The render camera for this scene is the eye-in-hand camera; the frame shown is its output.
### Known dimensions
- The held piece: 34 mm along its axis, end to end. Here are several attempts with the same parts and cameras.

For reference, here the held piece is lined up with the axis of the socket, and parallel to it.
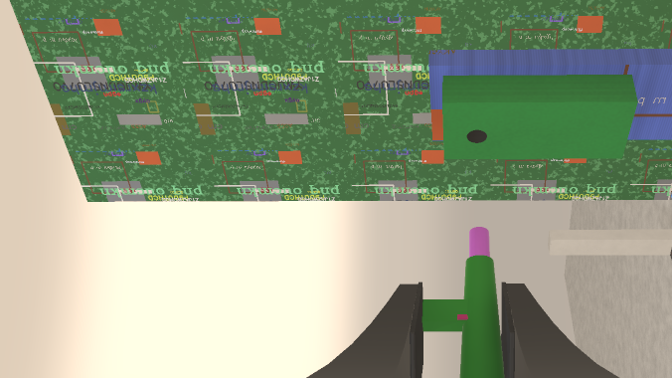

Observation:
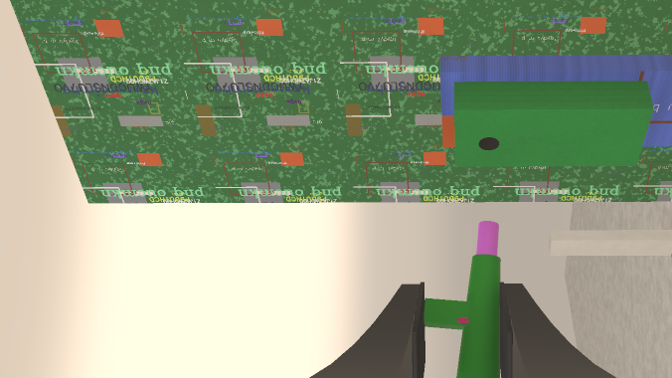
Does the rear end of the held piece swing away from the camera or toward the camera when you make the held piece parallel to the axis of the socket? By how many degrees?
Toward, 13 degrees

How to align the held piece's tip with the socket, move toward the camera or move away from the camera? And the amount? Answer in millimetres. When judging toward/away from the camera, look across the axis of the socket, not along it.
Away, 3.2 mm

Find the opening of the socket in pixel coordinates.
(489, 143)

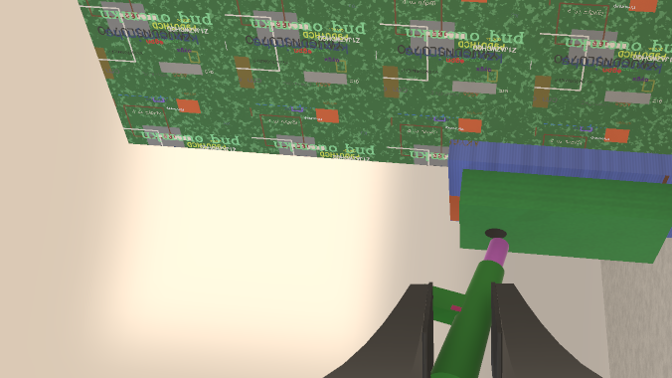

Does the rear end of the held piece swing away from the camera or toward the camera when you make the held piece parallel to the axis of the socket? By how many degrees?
Away, 15 degrees

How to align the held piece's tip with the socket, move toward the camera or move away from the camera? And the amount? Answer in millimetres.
Away, 0.4 mm

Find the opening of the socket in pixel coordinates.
(495, 233)

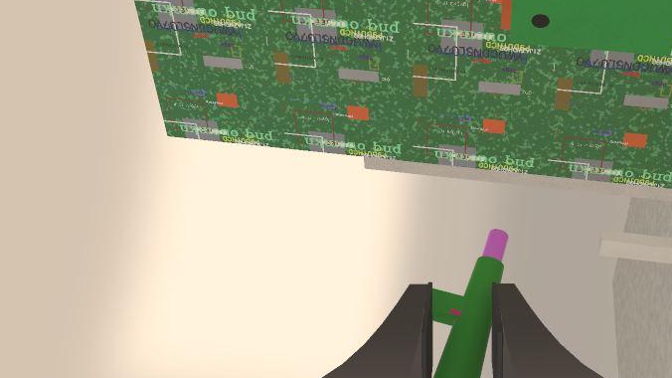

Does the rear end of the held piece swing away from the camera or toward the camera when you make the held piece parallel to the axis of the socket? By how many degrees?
0 degrees

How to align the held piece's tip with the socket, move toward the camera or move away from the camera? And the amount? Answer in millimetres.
Toward, 1.6 mm

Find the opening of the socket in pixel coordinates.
(540, 21)

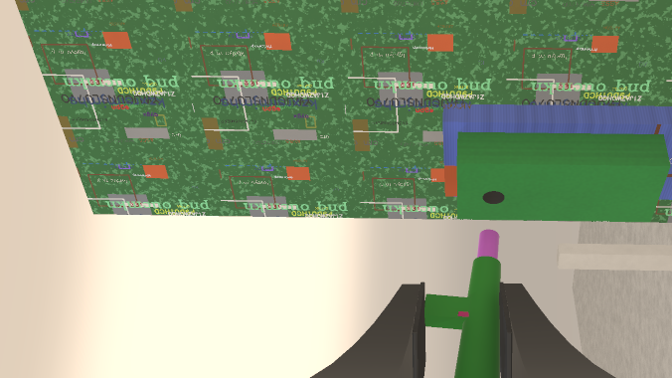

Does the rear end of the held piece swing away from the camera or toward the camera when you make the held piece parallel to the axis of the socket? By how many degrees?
Away, 3 degrees

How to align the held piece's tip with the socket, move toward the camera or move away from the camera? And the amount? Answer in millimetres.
Toward, 2.5 mm

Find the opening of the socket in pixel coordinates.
(493, 197)

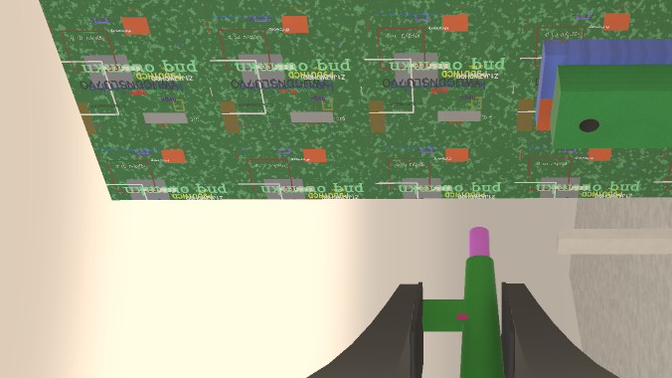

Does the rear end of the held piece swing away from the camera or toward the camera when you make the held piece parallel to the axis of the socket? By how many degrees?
0 degrees

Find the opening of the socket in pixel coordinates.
(589, 125)

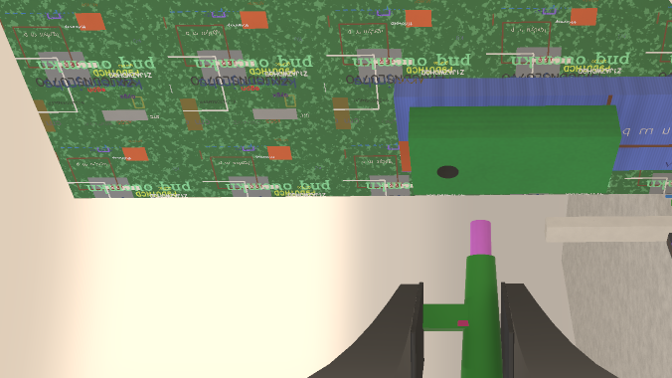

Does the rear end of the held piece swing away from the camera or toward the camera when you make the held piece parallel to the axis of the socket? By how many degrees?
Toward, 16 degrees

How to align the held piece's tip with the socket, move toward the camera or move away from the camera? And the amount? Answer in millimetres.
Away, 0.5 mm

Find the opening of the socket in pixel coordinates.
(447, 172)

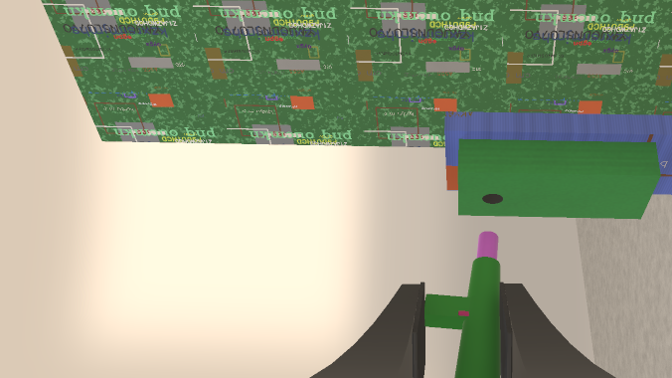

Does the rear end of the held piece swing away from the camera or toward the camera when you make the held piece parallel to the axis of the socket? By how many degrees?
Away, 12 degrees

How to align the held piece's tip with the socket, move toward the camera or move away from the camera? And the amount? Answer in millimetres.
Away, 5.0 mm

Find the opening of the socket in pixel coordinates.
(492, 198)
